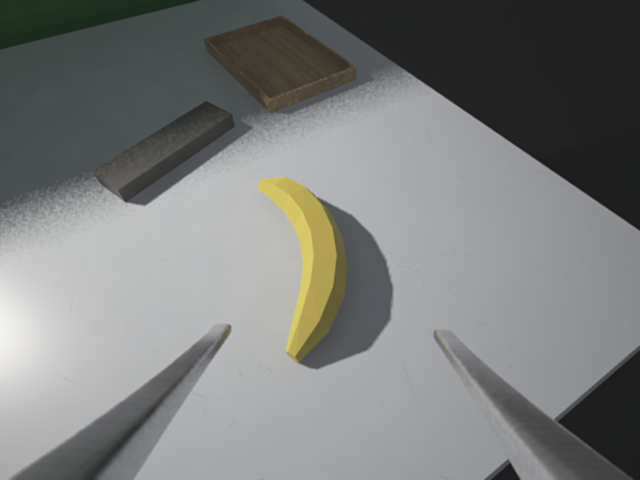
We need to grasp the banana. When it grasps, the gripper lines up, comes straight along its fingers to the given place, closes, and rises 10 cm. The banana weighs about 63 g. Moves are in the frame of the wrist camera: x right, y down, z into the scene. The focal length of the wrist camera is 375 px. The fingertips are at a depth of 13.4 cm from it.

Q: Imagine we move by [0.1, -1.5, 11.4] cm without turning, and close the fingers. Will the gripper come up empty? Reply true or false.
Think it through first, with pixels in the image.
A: Open fingertips: [273, 264] and [381, 267]
Their height above the table: 1.2 cm
Way in: clear.
The fingers overlap it by 2.0 cm from their tips.
Width at the pads: 2.8 cm
Once gripped, the pads press on it head-on.
Weight: about 63 g
Center of mass: [310, 244]
The pads can hold that.
Answer: false

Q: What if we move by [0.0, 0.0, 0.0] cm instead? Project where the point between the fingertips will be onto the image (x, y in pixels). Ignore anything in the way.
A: [331, 331]

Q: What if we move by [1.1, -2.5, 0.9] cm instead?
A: [359, 259]

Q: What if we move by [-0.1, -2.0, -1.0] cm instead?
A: [330, 278]

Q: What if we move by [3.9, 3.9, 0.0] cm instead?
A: [441, 441]

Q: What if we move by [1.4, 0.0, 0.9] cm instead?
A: [366, 325]

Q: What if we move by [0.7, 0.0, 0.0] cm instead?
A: [352, 332]

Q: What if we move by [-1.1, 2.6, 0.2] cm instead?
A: [302, 401]

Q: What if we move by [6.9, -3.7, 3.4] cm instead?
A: [484, 230]
